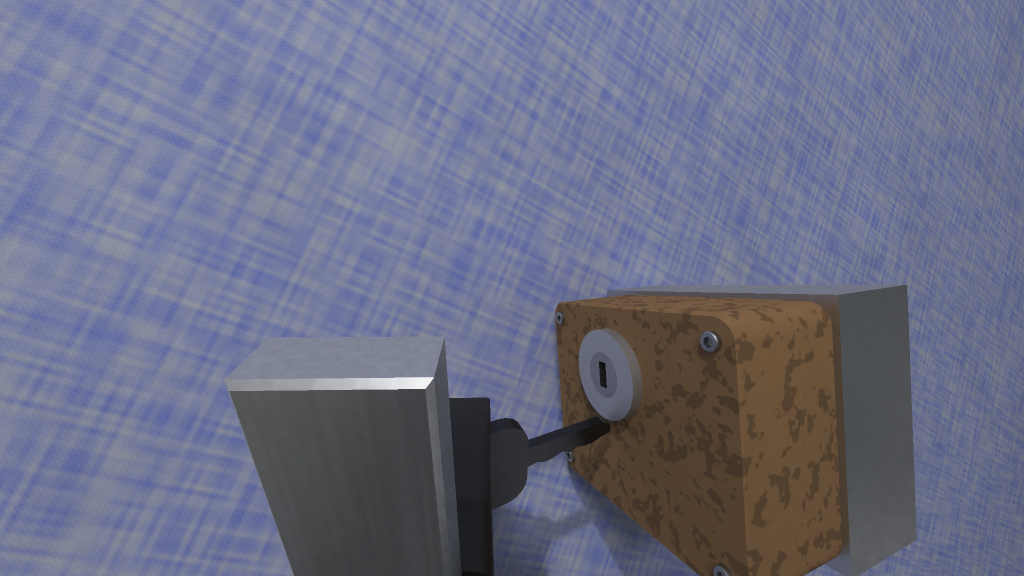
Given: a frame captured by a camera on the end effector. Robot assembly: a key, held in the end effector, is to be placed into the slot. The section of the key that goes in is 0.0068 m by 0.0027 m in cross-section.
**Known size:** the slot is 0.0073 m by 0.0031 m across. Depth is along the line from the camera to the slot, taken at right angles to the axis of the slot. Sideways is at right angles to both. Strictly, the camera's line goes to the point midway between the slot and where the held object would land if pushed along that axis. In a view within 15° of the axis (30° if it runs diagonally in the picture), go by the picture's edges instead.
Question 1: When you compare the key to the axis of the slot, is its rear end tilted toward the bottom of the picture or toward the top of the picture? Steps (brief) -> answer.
Tip at [607, 425]
30 mm back along its center line: [510, 460]
If it were straight, that would be at [509, 451]
The difference has a component of 9.4 px toward the bottom of the picture
At about 4.26 px/mm, that's 9.4 / 4.26 = 2.2 mm
Its rear end leans asin(2.2 / 30) = 4° that way, so its tip points toward the top of the picture
Answer: down

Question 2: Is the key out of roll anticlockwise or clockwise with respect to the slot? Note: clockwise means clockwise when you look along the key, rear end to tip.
clockwise
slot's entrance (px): [602, 374]
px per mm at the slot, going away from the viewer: 1.9
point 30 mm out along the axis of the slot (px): [504, 394]
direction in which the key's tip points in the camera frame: [0.91, -0.16, 0.38]
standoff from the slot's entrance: 0.3 mm
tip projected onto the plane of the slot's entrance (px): [608, 425]
